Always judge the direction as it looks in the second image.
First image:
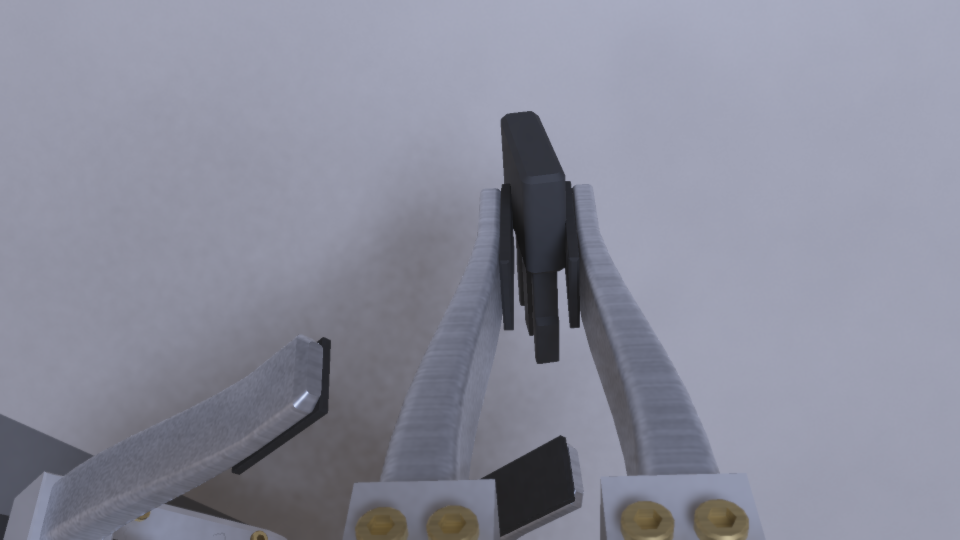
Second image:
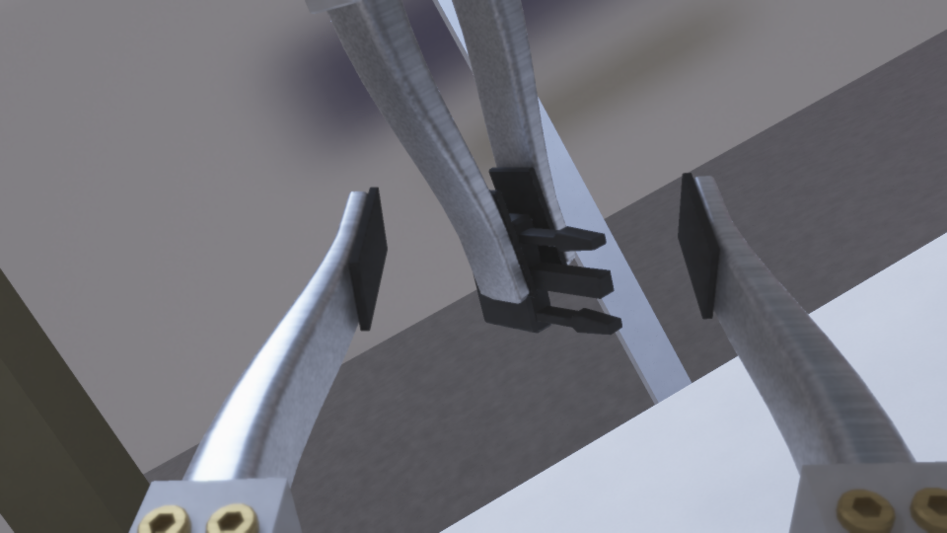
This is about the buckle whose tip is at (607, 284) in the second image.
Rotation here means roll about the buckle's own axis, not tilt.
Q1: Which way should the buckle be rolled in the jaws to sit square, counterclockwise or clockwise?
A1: Counterclockwise

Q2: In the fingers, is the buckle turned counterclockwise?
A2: No
